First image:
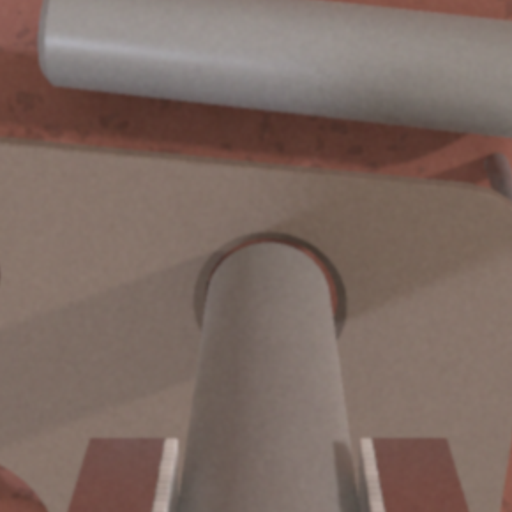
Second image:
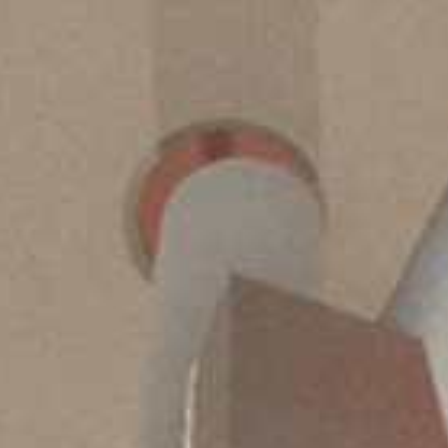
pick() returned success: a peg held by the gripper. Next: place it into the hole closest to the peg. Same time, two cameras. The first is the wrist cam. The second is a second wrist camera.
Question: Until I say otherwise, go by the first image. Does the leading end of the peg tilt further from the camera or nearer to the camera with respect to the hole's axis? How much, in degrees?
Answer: Further, 3 degrees

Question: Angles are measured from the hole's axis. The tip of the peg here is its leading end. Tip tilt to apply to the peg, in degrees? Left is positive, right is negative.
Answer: -4°

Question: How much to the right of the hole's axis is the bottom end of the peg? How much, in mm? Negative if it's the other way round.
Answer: -0.5
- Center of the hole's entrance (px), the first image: (269, 304)
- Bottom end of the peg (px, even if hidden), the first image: (268, 297)
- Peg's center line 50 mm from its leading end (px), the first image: (268, 421)
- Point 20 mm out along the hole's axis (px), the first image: (259, 350)
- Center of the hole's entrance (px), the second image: (224, 218)
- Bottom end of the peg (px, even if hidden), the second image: (241, 230)
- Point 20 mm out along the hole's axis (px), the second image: (222, 259)
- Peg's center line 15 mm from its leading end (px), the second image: (241, 271)
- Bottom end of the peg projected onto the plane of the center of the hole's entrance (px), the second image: (241, 225)
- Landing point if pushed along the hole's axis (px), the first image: (269, 292)

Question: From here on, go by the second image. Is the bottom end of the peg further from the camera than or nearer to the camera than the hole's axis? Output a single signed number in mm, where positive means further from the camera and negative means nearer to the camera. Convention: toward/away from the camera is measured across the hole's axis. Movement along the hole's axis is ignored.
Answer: 0.8
